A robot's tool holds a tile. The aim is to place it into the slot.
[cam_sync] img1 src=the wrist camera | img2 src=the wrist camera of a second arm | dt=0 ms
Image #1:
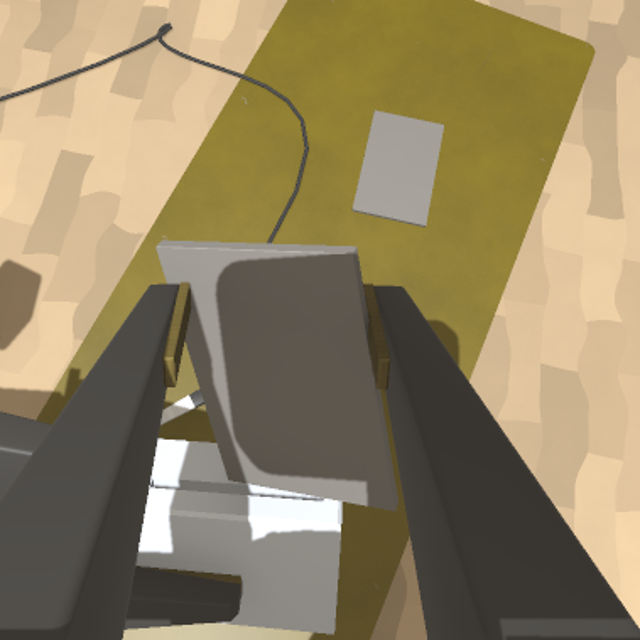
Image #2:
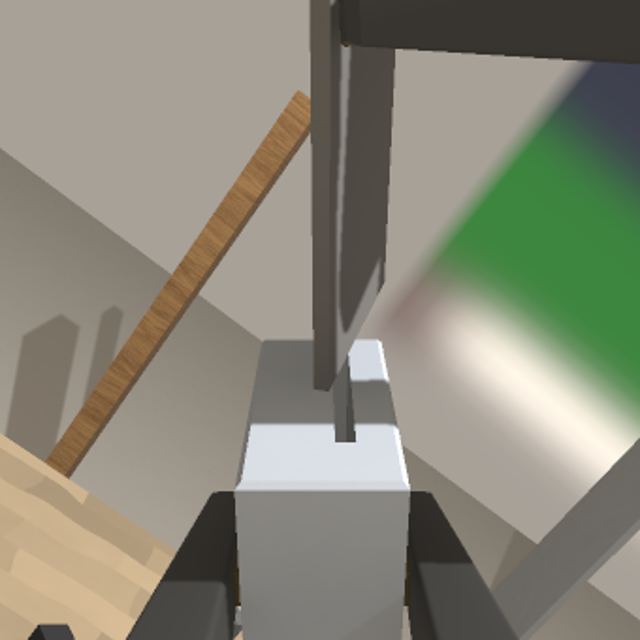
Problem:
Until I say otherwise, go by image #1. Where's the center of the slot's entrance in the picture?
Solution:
(236, 489)
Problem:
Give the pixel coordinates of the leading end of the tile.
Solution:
(309, 491)
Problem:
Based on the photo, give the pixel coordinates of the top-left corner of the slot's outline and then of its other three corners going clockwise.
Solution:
(152, 477), (324, 490), (323, 501), (149, 487)
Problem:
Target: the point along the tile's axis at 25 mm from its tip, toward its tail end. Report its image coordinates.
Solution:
(292, 418)
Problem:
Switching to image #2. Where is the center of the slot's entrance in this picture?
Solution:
(342, 387)
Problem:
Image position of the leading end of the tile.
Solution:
(352, 331)
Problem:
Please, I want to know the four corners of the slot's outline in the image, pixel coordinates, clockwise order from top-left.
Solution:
(331, 345), (347, 345), (356, 442), (335, 442)
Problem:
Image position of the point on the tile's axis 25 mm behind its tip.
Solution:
(355, 213)
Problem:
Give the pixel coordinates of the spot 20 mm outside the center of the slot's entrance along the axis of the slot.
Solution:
(343, 282)
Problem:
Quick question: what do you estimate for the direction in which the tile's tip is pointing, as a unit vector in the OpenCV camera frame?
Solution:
[0.00, 0.79, 0.62]
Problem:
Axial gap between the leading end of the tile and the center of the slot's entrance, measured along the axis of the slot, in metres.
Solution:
0.0044 m
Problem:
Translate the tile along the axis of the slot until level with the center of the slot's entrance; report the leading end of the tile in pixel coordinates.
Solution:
(352, 351)
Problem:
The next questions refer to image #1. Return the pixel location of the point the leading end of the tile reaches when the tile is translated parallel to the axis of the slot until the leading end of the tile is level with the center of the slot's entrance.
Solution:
(309, 502)
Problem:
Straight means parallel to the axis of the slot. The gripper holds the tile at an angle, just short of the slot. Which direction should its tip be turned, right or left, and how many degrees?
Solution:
Left, 10.9 degrees
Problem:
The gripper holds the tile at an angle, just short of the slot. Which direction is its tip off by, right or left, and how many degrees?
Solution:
Right, 10.9 degrees
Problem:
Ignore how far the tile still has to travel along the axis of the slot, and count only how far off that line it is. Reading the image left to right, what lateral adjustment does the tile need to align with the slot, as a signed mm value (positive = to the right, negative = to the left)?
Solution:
-19.1 mm
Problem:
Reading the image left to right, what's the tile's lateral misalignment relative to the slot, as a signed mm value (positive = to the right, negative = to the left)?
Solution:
+19.1 mm
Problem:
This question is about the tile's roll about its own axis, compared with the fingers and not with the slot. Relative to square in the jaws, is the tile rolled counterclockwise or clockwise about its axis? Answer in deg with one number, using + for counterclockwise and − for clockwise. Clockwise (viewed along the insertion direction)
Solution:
-21.7
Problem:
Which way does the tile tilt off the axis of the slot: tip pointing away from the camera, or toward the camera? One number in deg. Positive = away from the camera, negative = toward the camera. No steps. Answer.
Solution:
-1.3
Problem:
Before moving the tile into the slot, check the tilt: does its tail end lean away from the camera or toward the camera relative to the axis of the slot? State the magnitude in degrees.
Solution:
1.3° away
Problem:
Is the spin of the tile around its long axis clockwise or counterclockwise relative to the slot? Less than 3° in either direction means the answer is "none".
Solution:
clockwise
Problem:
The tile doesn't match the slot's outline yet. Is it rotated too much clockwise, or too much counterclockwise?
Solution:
It's rotated too much clockwise.
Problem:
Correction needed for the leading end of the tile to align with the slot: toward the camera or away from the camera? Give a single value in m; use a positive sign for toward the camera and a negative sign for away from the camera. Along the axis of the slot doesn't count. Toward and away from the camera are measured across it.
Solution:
-0.0044
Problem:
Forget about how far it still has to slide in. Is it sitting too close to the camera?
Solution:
Yes
